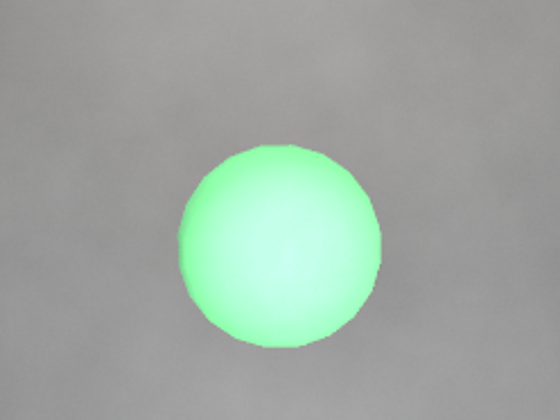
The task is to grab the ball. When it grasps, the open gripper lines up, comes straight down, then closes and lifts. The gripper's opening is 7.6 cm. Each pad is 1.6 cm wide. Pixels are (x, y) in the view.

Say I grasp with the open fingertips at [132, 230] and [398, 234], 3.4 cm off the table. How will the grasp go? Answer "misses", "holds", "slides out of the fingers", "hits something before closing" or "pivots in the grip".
holds
